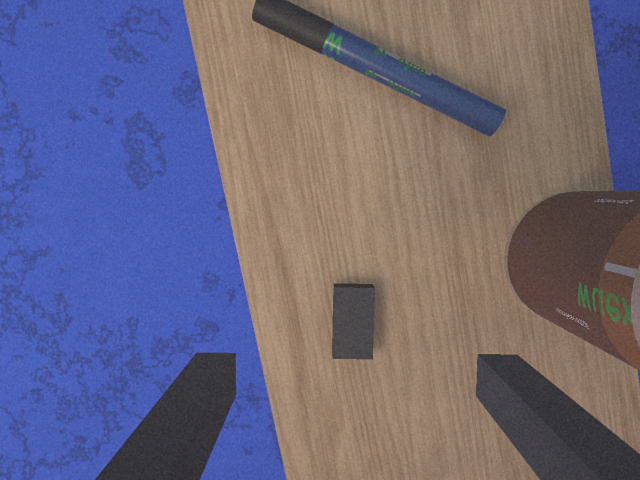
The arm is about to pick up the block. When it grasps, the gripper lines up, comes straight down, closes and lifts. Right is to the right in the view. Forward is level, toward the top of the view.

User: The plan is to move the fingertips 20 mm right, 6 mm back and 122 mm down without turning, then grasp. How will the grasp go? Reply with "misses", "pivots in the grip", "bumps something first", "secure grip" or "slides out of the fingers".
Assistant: secure grip

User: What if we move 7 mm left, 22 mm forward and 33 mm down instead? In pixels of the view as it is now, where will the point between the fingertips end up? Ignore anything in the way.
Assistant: [328, 275]

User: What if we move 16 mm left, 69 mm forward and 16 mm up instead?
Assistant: [296, 118]

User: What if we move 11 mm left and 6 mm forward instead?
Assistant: [315, 350]

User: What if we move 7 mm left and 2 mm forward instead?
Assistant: [332, 364]
